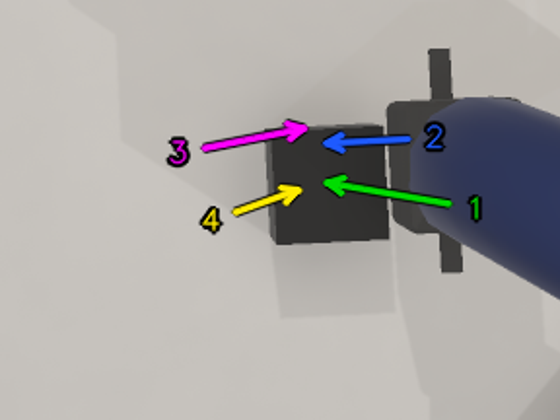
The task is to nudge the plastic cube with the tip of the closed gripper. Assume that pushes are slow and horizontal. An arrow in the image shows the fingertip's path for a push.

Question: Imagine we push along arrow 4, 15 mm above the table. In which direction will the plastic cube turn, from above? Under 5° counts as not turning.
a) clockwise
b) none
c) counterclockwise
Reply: b
